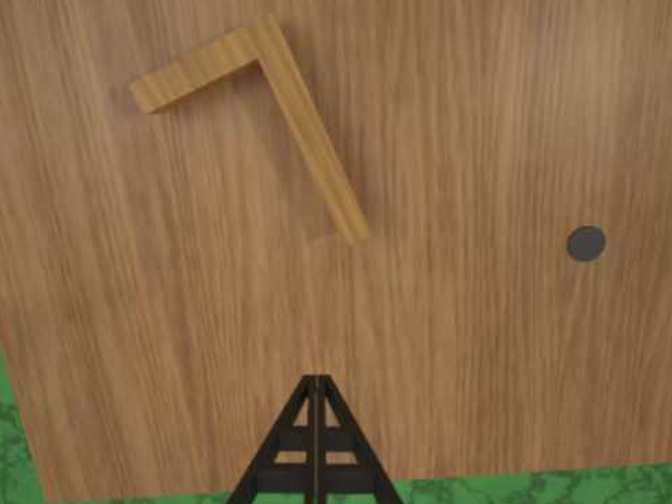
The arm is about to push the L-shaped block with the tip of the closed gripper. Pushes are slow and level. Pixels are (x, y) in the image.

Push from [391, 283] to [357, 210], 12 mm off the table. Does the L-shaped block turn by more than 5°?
No
